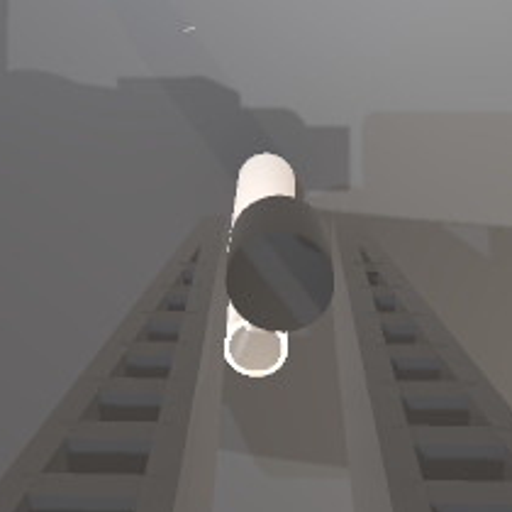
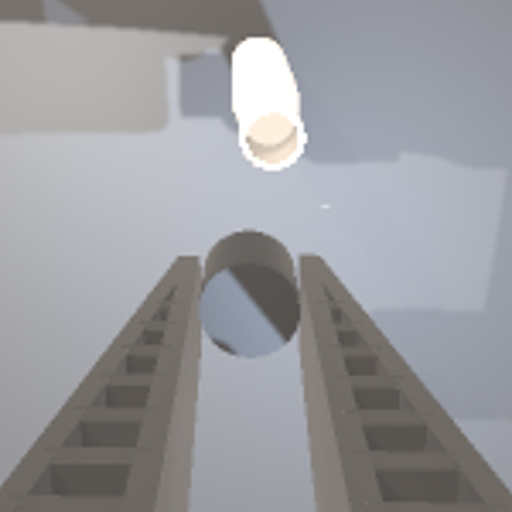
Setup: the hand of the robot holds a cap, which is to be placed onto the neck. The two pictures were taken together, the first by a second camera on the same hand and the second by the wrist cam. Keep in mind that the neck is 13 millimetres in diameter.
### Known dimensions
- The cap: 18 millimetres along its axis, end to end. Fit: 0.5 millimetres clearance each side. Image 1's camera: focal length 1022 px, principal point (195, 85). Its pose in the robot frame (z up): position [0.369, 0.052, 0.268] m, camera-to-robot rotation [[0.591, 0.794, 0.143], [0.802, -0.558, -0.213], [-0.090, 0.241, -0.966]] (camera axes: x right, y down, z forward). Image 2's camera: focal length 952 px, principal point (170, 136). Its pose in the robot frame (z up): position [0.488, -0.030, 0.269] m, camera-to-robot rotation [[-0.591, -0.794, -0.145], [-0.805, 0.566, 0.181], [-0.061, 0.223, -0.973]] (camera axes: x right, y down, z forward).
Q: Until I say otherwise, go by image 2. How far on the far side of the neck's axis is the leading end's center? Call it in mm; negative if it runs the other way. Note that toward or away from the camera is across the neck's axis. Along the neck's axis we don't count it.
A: 25.3

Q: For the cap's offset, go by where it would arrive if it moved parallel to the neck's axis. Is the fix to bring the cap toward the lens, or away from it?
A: Toward the lens, 25.3 mm.

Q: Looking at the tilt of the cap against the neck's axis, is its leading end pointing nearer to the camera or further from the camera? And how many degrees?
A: 0°

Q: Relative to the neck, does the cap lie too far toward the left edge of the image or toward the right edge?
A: It lies too far toward the left edge.

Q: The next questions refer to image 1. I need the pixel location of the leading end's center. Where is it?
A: (279, 241)

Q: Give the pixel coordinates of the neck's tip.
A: (255, 347)

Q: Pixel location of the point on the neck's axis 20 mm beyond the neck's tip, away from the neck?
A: (251, 401)

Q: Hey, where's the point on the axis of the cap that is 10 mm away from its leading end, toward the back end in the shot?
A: (279, 263)

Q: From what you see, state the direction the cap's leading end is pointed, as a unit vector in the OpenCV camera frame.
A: [0.08, -0.23, 0.97]

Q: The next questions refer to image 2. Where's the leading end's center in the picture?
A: (249, 273)

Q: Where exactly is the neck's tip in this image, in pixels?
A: (272, 138)

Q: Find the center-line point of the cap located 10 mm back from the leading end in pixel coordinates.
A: (249, 293)

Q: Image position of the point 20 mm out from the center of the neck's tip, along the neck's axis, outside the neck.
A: (277, 163)

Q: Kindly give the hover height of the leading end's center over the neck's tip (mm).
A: 7.8

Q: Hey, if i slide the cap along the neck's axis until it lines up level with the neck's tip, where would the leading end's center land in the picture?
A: (248, 260)

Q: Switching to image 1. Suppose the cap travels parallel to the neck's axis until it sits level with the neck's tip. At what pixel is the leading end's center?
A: (279, 226)

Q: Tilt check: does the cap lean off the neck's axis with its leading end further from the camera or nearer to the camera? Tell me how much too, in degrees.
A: 1° further

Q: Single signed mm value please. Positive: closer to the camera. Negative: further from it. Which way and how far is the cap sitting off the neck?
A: 26.1
